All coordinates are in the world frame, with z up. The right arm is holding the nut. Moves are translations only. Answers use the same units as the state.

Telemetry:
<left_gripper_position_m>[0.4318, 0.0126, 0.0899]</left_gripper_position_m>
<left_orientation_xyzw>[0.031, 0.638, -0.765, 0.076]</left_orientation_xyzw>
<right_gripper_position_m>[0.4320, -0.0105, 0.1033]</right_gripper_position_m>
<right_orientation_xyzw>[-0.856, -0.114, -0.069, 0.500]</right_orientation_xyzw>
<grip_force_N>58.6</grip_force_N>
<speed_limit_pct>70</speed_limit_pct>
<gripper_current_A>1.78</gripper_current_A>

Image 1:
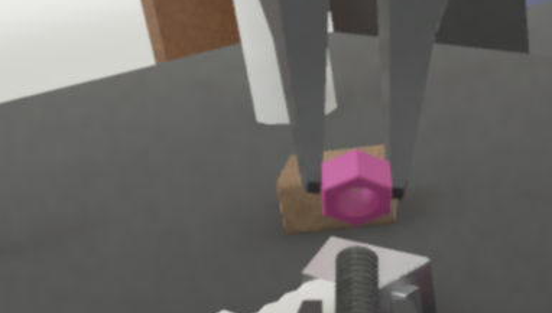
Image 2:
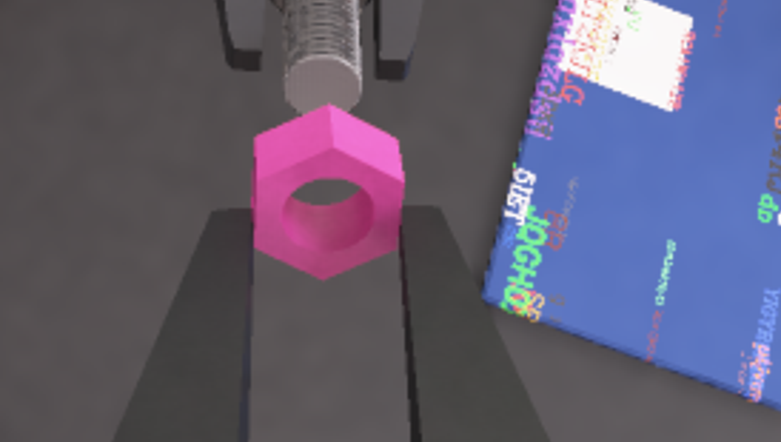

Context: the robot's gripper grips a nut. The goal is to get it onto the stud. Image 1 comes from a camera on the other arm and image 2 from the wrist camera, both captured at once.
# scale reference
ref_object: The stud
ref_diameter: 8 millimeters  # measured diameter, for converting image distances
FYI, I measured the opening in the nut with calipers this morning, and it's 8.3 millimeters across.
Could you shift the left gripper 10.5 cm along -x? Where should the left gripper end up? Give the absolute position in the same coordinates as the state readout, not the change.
[0.3268, 0.0126, 0.0899]
